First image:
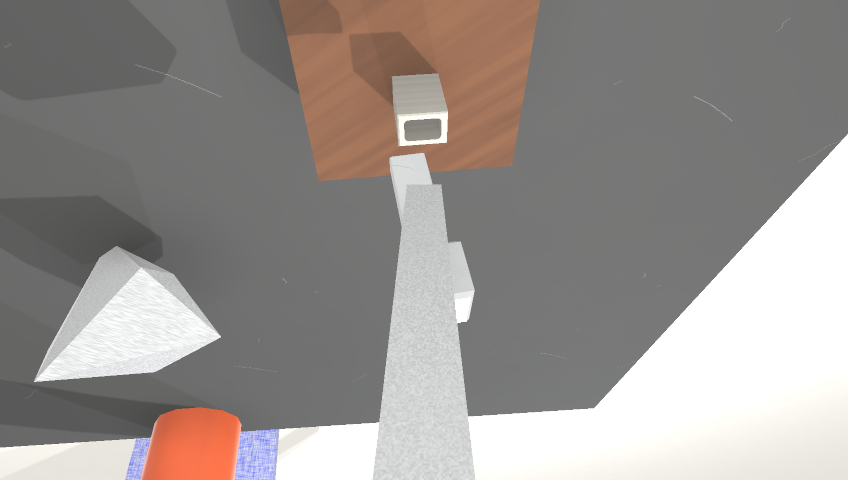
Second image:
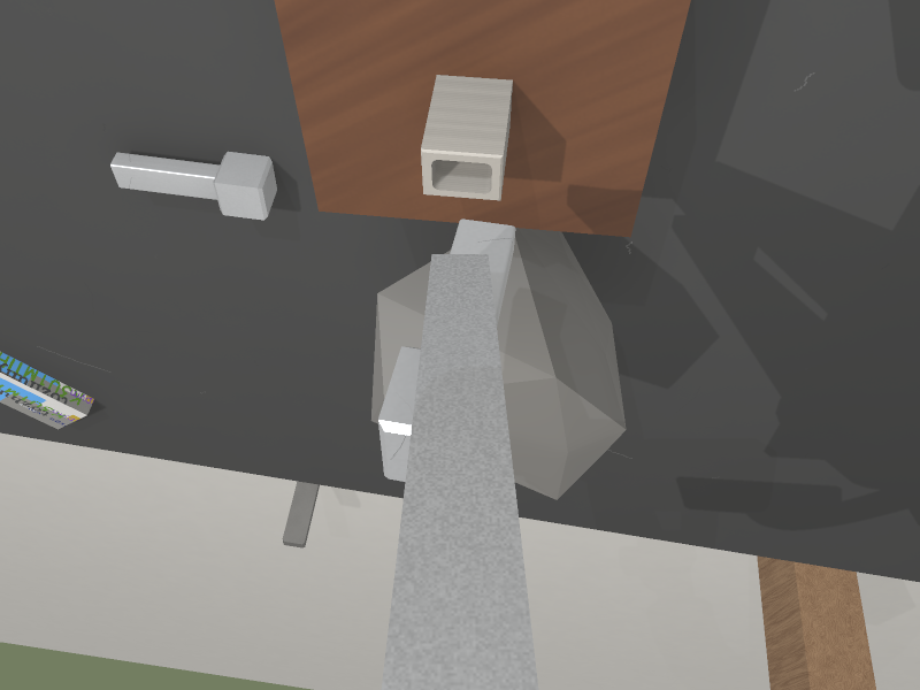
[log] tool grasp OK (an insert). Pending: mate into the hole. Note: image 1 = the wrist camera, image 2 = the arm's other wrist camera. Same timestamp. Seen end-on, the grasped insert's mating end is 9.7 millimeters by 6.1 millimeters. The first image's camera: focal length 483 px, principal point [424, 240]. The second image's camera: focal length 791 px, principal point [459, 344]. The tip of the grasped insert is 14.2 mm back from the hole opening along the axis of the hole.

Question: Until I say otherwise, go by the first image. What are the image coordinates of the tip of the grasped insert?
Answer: [407, 162]
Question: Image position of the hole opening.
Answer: [422, 129]
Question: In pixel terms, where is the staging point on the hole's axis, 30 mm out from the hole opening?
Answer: [436, 199]
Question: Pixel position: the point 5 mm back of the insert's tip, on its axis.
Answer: [410, 175]
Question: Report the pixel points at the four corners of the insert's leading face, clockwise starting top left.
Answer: [389, 157], [424, 152], [424, 168], [390, 172]
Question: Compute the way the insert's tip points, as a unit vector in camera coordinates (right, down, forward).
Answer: [-0.19, -0.80, 0.57]
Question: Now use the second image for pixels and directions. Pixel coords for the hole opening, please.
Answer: [461, 177]
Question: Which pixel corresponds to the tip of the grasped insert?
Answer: [486, 236]
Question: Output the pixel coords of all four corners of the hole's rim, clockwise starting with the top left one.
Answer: [431, 159], [492, 164], [491, 194], [432, 189]
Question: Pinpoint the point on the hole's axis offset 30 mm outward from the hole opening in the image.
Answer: [440, 305]
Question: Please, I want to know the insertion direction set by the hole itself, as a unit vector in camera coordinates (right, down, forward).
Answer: [0.12, -0.82, 0.57]
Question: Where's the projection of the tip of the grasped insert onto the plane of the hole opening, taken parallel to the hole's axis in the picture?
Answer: [494, 178]
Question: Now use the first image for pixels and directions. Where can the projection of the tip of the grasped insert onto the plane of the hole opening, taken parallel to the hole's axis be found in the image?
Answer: [402, 132]
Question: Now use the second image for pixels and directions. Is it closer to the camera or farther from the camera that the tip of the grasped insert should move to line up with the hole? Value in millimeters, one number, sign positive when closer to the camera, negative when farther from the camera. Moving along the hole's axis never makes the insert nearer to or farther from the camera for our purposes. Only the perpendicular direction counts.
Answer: -0.8
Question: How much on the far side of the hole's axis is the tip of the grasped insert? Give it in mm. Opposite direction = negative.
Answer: -0.8
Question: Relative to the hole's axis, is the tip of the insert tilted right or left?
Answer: right
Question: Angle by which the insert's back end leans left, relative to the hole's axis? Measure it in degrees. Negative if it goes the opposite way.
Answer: 5
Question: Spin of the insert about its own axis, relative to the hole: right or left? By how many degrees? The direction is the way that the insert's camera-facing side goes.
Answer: 0 degrees
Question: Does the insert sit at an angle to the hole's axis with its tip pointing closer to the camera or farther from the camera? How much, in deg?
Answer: 6 degrees farther
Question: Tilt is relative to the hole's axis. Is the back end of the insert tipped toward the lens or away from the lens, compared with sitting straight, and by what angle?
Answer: Toward the lens, 6°
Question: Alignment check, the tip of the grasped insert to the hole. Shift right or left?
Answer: left
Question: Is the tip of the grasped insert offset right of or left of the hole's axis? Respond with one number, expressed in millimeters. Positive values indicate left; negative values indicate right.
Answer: -6.0
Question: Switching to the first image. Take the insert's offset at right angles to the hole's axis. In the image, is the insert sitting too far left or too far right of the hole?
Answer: Left
